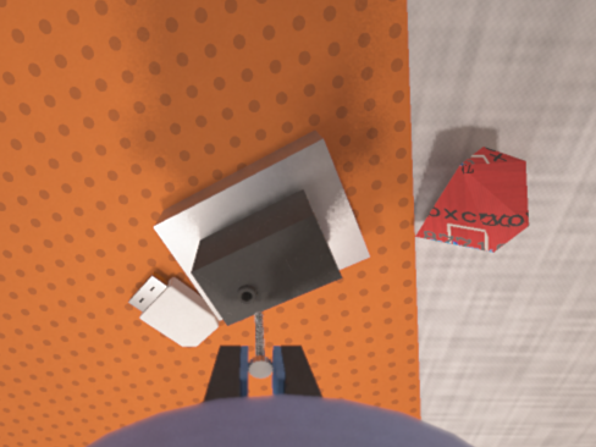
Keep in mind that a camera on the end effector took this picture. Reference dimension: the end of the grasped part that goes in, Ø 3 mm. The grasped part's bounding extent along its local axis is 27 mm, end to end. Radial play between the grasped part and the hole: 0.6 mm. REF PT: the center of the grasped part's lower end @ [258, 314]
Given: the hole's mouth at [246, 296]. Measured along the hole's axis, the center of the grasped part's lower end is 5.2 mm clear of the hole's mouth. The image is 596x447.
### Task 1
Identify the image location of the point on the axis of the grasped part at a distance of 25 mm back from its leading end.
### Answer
[260, 364]

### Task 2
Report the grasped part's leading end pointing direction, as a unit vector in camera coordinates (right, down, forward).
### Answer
[0.00, -0.51, 0.86]

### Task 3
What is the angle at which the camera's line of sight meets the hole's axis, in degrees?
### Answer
34°

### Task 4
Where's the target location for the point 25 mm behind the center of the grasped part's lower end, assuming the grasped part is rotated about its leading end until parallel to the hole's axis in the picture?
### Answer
[260, 364]

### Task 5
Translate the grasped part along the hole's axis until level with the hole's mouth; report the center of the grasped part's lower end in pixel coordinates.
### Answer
[258, 306]

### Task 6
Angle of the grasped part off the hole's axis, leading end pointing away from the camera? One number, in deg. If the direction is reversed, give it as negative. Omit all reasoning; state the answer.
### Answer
0

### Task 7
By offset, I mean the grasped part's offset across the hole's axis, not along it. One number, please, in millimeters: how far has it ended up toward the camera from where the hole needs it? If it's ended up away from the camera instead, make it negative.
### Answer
-4.4 mm

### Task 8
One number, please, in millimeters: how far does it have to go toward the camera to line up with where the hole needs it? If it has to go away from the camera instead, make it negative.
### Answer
+4.4 mm

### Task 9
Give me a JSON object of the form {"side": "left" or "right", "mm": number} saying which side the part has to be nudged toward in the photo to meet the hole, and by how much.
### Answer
{"side": "left", "mm": 4.3}

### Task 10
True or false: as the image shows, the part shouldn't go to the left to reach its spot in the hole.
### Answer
False

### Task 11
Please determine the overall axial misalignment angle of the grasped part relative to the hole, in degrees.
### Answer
0°
